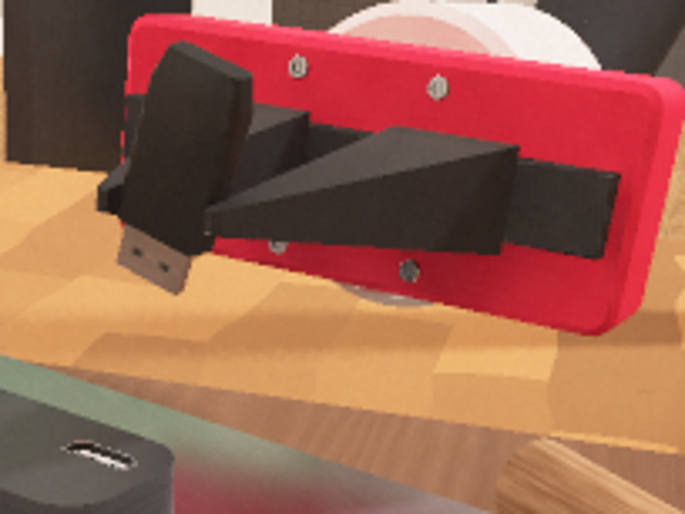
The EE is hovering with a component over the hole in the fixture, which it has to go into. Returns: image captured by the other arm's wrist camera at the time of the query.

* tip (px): (151,277)
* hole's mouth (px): (102,454)
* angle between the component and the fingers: 96°
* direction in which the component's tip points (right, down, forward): [-0.26, 0.75, 0.60]

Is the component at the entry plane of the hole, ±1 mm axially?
no
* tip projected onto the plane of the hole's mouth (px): (147,431)

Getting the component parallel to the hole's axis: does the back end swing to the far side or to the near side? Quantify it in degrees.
far side, 10°

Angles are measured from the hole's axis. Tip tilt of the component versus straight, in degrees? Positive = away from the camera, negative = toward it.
+10°

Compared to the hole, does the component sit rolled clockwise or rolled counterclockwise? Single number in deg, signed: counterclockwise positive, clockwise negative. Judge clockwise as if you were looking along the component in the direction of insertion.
6

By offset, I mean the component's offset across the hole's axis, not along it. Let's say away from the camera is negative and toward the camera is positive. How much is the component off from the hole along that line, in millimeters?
-12 mm

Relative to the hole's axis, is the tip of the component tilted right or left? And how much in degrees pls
left, 13°

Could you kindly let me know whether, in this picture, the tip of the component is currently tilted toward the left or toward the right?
The tip is tilted toward the left.
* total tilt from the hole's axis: 16°
